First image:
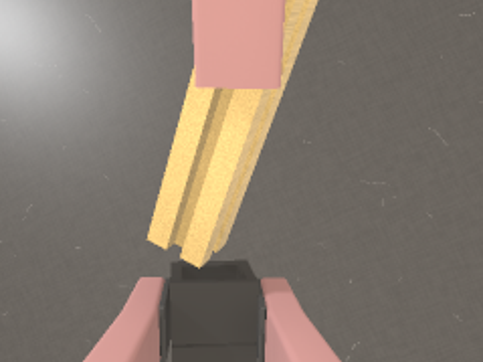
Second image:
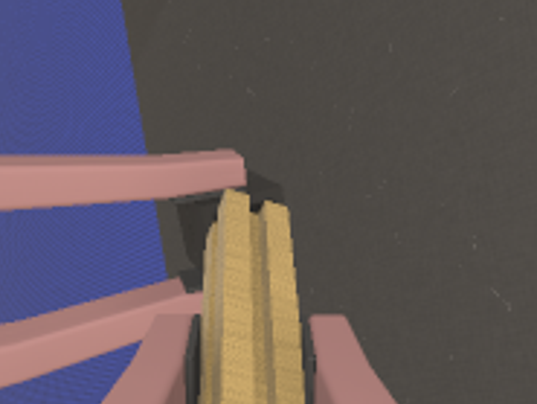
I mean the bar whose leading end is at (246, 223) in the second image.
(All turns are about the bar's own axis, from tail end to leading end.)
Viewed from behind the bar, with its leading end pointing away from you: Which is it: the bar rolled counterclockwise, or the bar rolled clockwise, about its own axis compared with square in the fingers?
clockwise

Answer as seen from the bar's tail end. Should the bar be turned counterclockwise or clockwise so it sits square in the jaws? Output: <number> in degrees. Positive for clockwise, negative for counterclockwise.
-19
